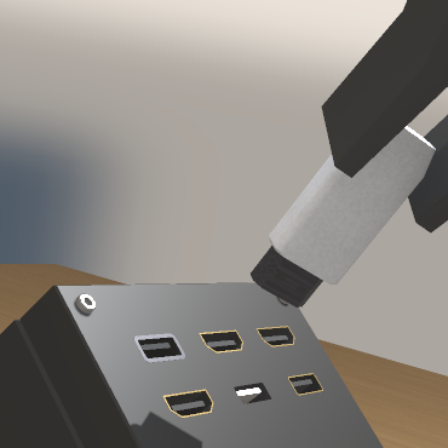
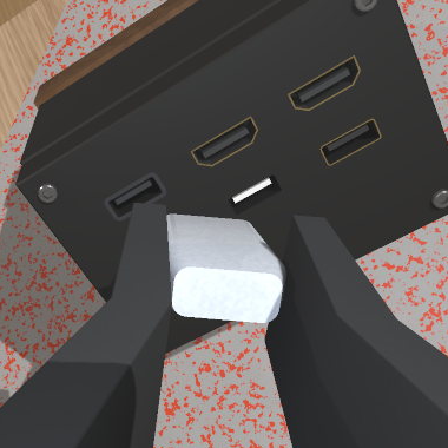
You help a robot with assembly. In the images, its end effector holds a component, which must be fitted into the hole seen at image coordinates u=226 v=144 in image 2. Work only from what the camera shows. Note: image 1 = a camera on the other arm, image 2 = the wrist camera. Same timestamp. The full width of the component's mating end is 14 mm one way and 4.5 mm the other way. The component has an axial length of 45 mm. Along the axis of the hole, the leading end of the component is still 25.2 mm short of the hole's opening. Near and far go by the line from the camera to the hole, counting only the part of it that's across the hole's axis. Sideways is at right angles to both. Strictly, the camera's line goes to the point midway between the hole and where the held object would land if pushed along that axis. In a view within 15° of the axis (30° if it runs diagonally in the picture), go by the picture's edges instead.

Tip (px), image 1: x=276, y=293
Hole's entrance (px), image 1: x=223, y=341
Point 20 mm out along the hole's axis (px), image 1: x=280, y=293
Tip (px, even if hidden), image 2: x=200, y=229
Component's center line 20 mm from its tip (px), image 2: x=210, y=252
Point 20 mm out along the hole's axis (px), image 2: x=239, y=178
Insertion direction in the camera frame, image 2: [-0.01, -0.55, 0.84]
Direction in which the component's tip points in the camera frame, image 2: [0.03, -0.31, 0.95]
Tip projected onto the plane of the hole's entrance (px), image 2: x=189, y=181
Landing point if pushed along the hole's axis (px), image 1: x=201, y=356
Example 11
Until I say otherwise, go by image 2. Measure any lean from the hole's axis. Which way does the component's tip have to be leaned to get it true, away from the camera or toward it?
Toward
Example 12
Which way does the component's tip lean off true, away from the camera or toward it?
Away
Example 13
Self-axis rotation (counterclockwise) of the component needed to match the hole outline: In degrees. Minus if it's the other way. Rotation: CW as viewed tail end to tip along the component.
36
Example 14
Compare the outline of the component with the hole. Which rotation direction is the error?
Clockwise
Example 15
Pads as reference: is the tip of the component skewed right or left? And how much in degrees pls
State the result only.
Right, 1 degree
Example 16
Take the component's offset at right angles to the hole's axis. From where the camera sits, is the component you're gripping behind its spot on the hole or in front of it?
Behind
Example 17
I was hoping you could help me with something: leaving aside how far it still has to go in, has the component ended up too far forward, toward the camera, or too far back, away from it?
back
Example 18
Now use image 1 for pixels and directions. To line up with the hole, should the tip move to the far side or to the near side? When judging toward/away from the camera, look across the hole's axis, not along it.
Far side
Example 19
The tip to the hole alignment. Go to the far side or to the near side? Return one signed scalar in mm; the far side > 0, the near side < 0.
11.7
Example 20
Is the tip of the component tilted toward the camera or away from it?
toward
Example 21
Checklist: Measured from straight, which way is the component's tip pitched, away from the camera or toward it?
The tip is pitched 11° toward the camera.
